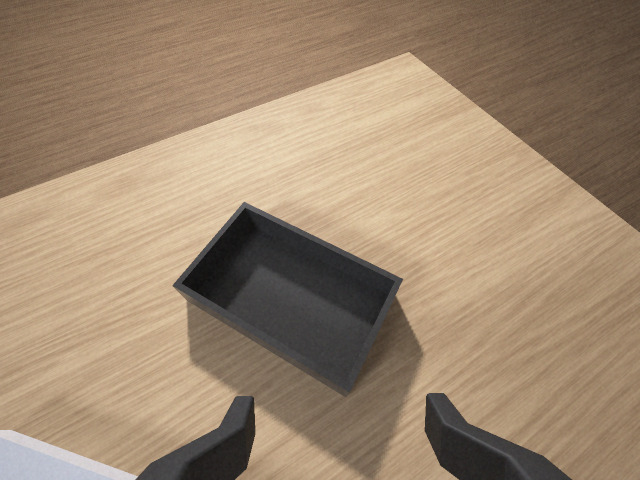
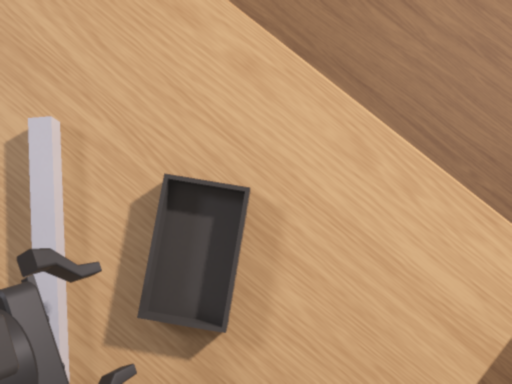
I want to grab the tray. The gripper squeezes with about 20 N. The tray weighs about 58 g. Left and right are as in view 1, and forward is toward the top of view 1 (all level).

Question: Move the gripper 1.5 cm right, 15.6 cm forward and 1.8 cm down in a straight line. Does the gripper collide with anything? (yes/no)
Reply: no
